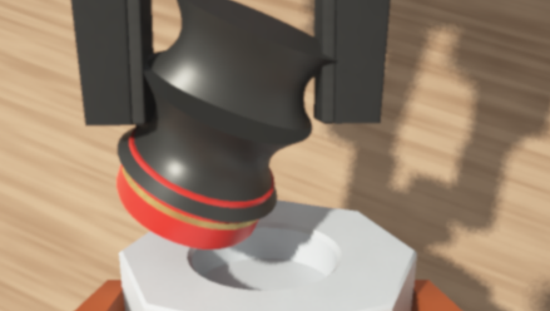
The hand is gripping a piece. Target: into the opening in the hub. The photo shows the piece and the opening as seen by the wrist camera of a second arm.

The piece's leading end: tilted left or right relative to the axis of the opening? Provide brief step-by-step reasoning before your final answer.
Leading end at (186, 204)
30 mm back along its center line: (236, 80)
If it were straight, that would be at (178, 61)
The difference has a component of 57.5 px right
At about 5.2 px/mm, that's 57.5 / 5.2 = 11.1 mm
Its rear end leans asin(11.1 / 30) = 22° that way, so its leading end points left
Final answer: Left
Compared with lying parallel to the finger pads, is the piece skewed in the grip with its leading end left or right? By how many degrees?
22° left
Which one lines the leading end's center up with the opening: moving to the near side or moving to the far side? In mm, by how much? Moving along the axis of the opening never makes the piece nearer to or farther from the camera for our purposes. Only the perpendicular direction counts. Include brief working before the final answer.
Leading end at (186, 204), opening at (264, 252)
Gap along the axis ≈ 10.9 mm
Pushed straight in, it lands at (188, 250)
Its miss has a component of 4.6 px to the far side
Scale that way ≈ 1.99 px/mm
Offset = 4.6 / 1.99 = 2.3 mm
Final answer: 2.3 mm to the near side
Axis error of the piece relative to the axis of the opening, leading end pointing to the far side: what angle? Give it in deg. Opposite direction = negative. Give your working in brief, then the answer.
If it were straight, the piece would be seen about 69° from end-on
It's seen about 58° from end-on
Its rear end leans 69 - 58 = 11° to the near side, so its leading end points to the far side
Final answer: 11
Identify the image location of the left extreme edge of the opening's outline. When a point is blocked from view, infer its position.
(191, 255)
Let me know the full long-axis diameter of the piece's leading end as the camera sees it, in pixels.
139
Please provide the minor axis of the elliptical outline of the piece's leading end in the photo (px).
74
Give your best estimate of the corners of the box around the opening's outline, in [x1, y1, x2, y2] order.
[191, 224, 337, 287]
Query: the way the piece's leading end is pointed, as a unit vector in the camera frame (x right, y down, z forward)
[-0.38, 0.78, 0.49]
